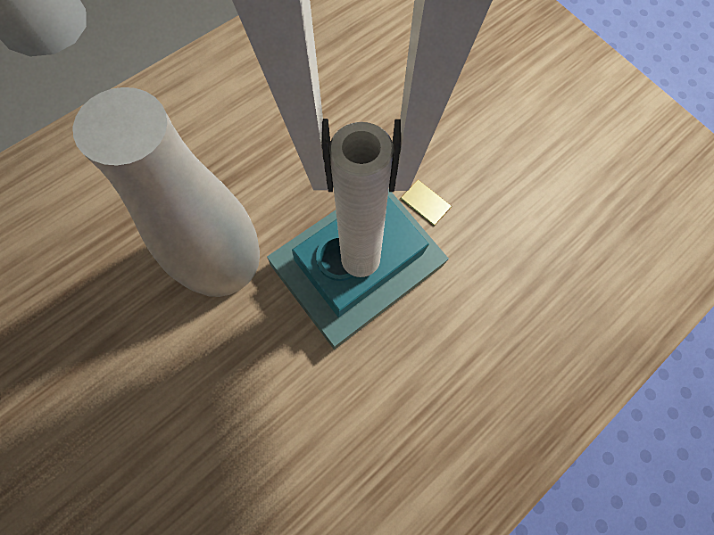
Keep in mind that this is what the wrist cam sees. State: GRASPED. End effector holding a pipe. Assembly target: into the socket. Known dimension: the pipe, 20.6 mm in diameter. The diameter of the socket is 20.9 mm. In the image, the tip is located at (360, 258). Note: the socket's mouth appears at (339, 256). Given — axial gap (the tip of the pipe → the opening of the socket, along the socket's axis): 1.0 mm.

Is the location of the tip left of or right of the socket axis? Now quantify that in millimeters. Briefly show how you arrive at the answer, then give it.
Tip at (360, 258), socket at (339, 256)
Gap along the axis ≈ 1.0 mm
Pushed straight in, it lands at (360, 259)
Its miss has a component of 20.9 px right
Scale that way ≈ 1.88 px/mm
Offset = 20.9 / 1.88 = 11.1 mm
=> right, 11.1 mm

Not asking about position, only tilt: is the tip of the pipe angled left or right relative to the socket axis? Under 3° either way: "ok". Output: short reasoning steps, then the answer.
Tip at (360, 258)
50 mm back along its center line: (361, 216)
If it were straight, that would be at (369, 221)
The difference has a component of 8.8 px left
At about 2.36 px/mm, that's 8.8 / 2.36 = 3.7 mm
Its rear end leans asin(3.7 / 50) = 4° that way, so its tip points right
=> right

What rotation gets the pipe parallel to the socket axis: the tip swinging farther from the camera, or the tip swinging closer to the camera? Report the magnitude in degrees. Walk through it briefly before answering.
Tip at (360, 258)
50 mm back along its center line: (361, 216)
If it were straight, that would be at (369, 221)
The difference has a component of 4.2 px farther from the camera
At about 2.17 px/mm, that's 4.2 / 2.17 = 1.9 mm
Its rear end leans asin(1.9 / 50) = 2° that way, so its tip points closer to the camera
=> farther, 2°
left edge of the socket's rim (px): (320, 253)
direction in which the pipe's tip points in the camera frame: [0.01, 0.34, 0.94]
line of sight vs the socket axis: 19°
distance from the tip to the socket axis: 11.1 mm
